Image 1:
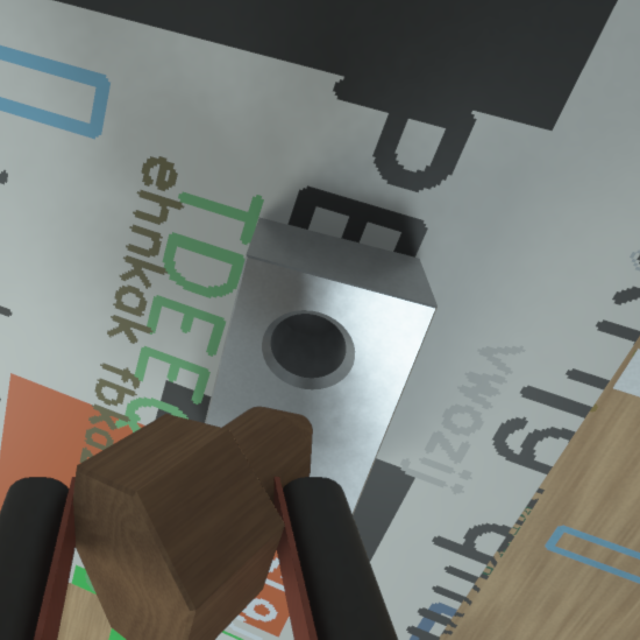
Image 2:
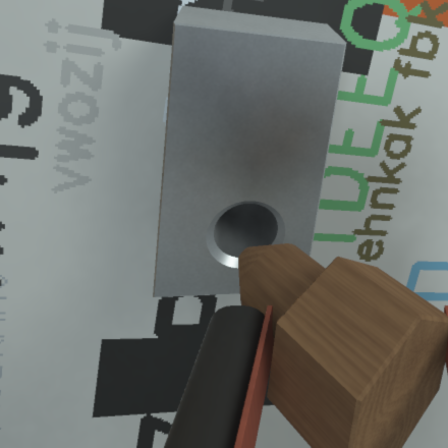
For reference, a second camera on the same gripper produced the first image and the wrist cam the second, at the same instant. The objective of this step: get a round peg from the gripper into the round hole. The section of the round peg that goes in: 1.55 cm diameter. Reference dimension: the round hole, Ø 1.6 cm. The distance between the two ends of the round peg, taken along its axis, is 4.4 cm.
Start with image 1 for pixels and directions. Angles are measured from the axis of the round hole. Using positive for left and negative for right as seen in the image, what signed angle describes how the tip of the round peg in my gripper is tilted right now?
-31°
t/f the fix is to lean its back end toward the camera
false
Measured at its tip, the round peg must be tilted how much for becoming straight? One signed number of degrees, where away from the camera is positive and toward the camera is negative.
-4°
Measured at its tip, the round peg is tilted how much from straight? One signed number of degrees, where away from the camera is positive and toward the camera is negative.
+4°
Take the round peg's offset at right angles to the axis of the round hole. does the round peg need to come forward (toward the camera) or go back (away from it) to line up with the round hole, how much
forward, 6.0 mm
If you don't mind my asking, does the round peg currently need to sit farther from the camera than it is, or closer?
closer
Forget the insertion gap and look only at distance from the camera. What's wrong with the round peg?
Too far from the camera.
